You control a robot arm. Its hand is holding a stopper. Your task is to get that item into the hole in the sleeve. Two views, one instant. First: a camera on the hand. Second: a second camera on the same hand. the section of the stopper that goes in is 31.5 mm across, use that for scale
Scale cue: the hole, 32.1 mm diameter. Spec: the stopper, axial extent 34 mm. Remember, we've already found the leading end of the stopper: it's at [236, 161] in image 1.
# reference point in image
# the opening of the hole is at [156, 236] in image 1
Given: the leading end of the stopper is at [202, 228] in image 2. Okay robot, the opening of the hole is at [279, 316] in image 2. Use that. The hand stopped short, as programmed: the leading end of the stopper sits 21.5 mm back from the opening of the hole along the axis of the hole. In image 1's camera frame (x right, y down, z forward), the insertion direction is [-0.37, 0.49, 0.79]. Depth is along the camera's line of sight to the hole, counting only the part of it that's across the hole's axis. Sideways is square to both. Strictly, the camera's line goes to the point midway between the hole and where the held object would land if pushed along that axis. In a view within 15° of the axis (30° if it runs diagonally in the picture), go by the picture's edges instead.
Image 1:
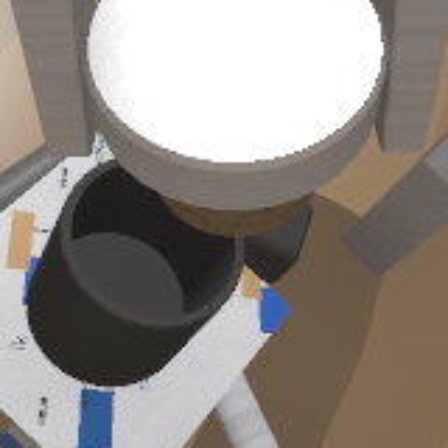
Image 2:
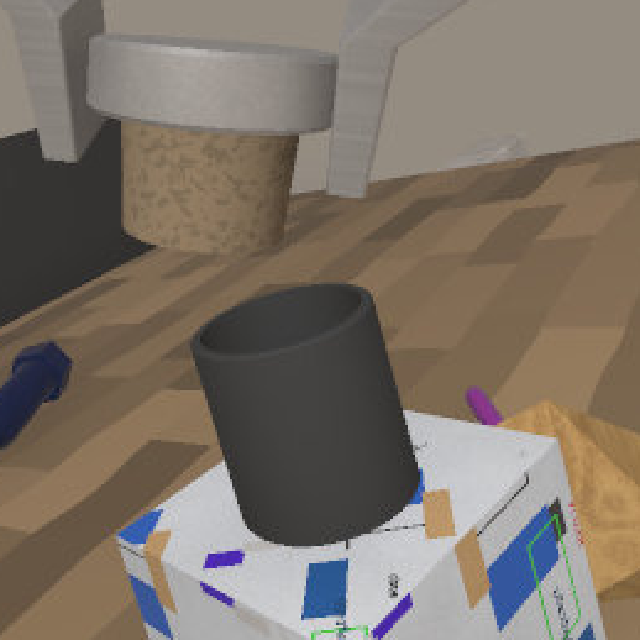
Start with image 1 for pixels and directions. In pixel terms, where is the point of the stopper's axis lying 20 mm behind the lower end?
[235, 93]

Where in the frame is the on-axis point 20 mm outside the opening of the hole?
[189, 187]

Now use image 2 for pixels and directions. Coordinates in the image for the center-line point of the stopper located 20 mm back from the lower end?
[211, 120]

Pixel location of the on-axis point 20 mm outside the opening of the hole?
[251, 218]

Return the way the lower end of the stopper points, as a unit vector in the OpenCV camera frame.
[-0.08, 0.97, 0.22]

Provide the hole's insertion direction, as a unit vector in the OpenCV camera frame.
[0.28, 0.95, 0.13]

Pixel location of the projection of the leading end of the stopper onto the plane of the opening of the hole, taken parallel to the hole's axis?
[234, 336]

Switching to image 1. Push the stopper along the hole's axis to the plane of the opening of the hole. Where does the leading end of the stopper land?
[197, 215]

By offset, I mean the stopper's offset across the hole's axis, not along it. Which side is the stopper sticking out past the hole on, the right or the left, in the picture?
right

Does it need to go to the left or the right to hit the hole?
left

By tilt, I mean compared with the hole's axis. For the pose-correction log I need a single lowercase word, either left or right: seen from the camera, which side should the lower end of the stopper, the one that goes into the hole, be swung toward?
left

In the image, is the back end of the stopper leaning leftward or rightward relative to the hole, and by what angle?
Leftward, 19°

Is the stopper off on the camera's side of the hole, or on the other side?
the other side

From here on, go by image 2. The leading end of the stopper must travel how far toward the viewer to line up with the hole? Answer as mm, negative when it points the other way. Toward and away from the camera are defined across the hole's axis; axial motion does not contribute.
-3.7

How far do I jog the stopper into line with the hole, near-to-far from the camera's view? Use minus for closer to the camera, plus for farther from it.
+3.7 mm
